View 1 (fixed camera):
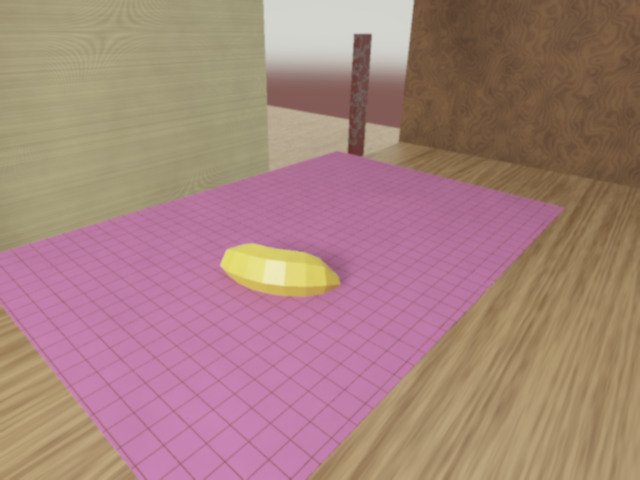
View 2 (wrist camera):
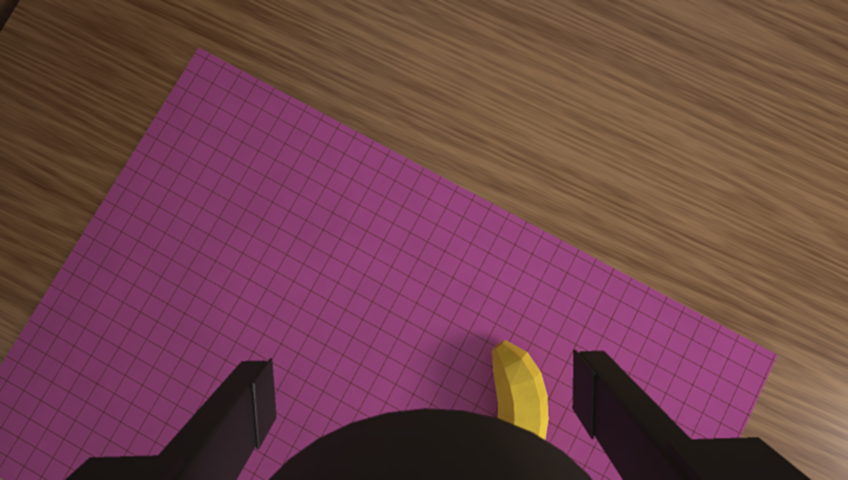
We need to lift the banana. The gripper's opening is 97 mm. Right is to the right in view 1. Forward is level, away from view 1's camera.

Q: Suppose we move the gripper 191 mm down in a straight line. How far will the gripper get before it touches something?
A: All the way
